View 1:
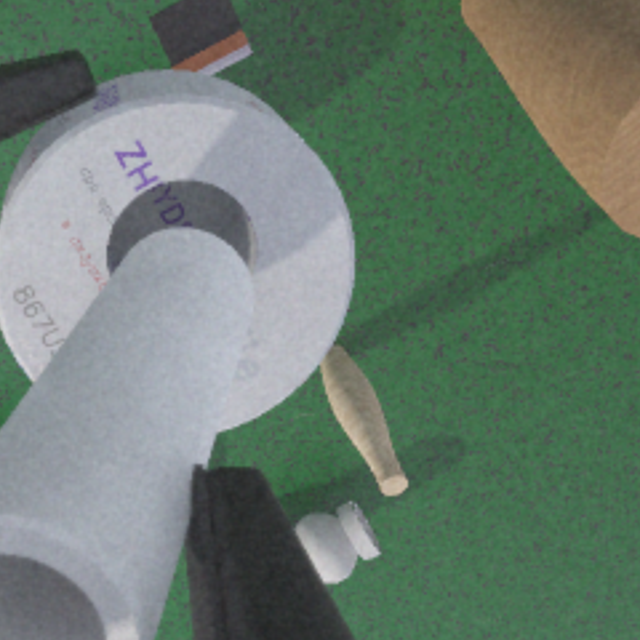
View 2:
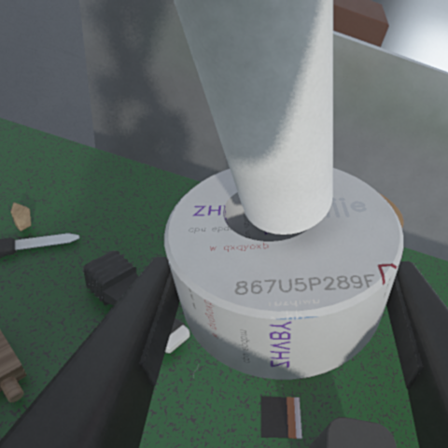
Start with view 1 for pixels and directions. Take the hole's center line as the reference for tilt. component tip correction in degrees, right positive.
-14.4

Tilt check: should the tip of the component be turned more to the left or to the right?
left

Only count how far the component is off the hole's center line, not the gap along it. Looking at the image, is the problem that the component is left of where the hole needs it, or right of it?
It's left of it.

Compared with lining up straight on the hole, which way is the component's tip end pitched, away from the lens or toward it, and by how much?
Away from the lens, 5.4°

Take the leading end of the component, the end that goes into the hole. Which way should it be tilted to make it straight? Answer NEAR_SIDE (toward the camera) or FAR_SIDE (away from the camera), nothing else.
NEAR_SIDE

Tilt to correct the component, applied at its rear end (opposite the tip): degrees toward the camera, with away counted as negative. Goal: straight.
-5.4°

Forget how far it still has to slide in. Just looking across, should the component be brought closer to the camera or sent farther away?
closer

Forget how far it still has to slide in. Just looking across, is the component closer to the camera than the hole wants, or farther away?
farther away

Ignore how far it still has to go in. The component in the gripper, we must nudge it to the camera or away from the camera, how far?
To the camera, 5 mm.
